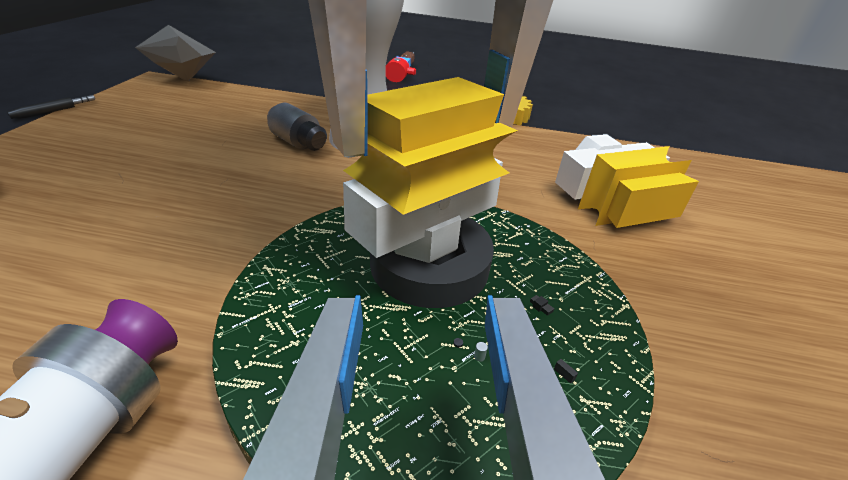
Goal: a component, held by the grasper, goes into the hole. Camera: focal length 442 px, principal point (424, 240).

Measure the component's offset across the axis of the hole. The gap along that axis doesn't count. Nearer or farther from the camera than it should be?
nearer

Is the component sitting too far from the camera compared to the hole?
No

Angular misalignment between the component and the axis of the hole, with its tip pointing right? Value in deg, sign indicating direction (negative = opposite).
1.1

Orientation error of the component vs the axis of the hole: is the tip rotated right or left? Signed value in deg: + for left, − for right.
-1.1

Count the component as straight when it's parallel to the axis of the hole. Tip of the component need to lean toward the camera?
No

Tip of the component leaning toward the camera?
Yes

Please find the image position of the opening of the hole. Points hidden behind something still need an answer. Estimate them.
(432, 241)

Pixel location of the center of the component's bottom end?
(423, 241)

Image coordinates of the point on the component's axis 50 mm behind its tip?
(431, 118)

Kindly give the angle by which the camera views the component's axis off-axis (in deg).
53.9°

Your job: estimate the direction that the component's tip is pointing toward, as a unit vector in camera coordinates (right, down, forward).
[-0.05, 0.81, 0.59]

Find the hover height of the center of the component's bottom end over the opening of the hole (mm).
3.1 mm

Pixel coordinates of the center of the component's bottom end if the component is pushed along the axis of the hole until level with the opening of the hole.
(422, 247)
